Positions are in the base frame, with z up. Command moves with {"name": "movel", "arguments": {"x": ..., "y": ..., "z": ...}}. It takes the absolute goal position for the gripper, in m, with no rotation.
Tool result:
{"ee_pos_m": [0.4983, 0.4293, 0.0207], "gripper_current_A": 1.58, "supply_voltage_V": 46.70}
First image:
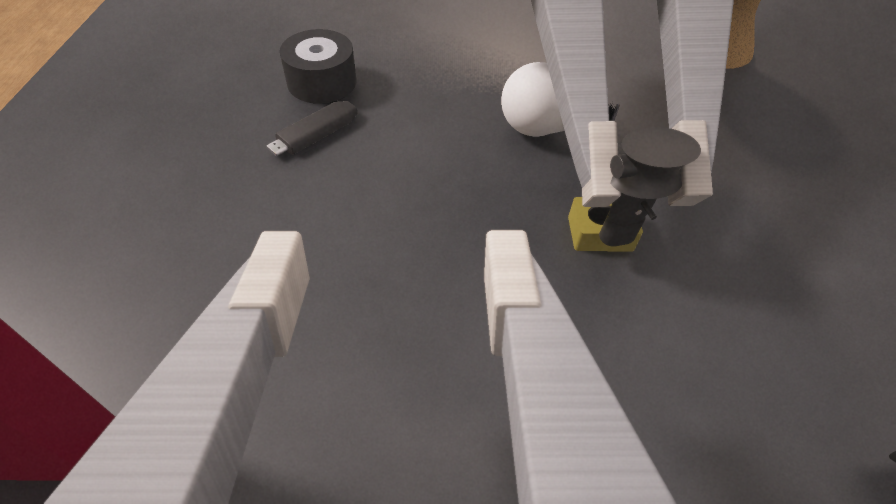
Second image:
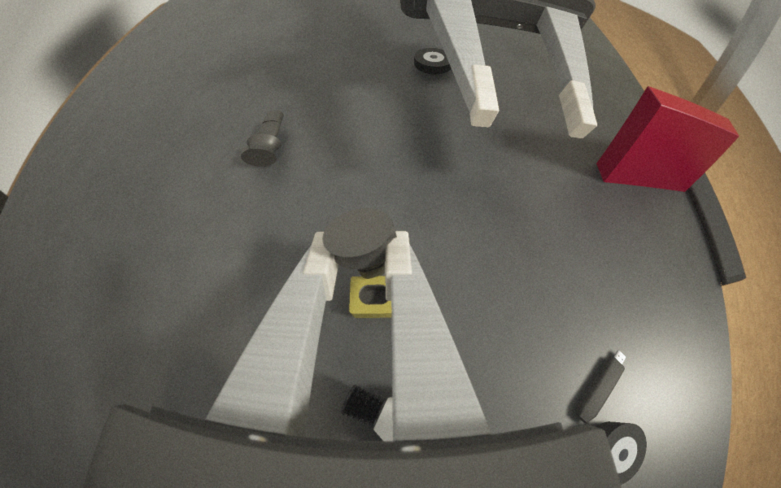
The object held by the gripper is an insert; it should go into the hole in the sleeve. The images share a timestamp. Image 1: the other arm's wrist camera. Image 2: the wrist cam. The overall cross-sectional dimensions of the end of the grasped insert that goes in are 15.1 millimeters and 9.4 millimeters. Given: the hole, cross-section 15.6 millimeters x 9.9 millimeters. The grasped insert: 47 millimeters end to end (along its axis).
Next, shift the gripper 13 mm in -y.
{"name": "movel", "arguments": {"x": 0.4983, "y": 0.4163, "z": 0.0207}}

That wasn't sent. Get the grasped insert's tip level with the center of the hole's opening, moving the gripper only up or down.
{"name": "movel", "arguments": {"x": 0.4983, "y": 0.4293, "z": 0.0188}}
